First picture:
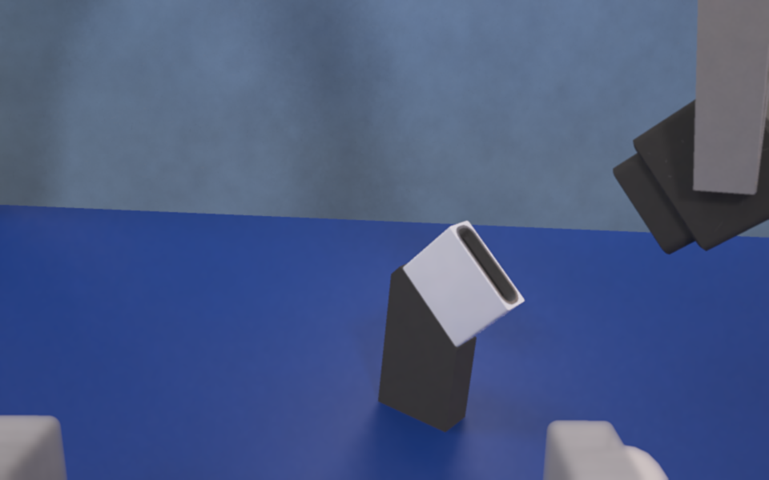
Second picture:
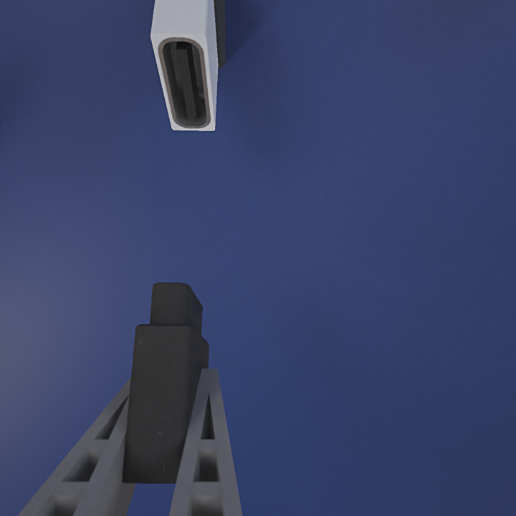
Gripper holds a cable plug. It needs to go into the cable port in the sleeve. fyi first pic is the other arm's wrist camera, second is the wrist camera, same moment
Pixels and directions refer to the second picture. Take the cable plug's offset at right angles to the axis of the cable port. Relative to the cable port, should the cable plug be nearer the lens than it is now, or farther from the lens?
Nearer

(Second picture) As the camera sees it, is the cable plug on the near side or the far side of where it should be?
the far side

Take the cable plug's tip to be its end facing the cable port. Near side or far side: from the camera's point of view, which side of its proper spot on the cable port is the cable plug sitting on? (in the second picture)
Far side

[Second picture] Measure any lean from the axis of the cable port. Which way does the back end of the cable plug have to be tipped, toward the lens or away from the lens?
Toward the lens

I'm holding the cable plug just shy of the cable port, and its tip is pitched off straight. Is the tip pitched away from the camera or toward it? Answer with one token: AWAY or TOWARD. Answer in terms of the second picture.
TOWARD

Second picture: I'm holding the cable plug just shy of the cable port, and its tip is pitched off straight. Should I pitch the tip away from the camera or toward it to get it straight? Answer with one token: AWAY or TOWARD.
AWAY

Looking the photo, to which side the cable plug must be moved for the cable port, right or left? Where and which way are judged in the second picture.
Left
